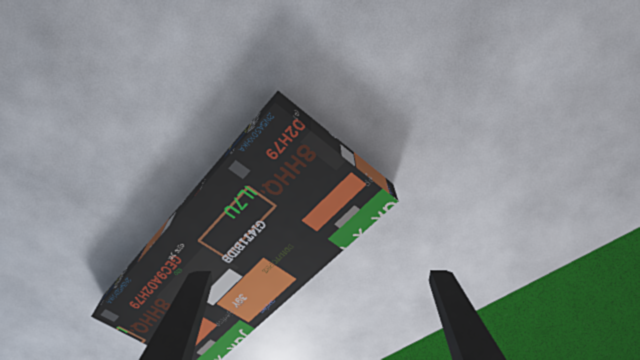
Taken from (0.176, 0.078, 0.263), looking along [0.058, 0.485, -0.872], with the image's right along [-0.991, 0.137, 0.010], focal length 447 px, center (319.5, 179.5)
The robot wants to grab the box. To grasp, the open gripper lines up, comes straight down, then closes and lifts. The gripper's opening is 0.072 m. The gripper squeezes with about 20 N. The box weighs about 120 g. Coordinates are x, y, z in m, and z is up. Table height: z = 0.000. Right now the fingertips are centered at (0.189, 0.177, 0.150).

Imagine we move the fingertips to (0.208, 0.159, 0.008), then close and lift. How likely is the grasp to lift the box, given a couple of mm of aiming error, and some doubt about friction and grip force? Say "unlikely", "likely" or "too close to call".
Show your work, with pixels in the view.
Open fingertips: (219, 94) and (341, 94)
Their height above the table: 0.008 m
Way in: clear.
The fingers overlap it by 0.014 m from their tips.
They meet a corner or a slope.
That's too steep for friction to hold.
Answer: unlikely

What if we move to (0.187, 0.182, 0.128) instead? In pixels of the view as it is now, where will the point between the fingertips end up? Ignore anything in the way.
(326, 247)

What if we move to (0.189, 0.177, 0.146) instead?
(320, 268)
